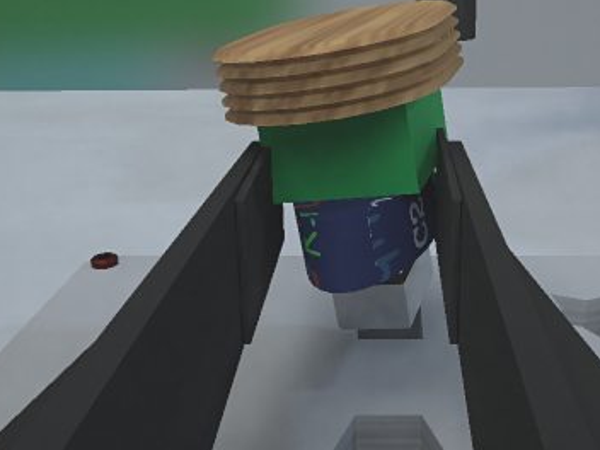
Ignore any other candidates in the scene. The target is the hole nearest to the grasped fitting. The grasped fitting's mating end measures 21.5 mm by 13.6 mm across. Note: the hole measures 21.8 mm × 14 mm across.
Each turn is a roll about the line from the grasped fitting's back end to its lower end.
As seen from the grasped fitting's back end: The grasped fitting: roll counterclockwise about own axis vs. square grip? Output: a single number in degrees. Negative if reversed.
-14

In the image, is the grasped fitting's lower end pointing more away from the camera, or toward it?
away

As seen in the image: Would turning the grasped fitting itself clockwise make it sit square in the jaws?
no

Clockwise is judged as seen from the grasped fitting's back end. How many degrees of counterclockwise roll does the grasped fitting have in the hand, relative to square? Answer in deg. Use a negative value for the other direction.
-14

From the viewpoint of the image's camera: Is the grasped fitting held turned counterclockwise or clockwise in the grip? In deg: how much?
clockwise, 14 degrees
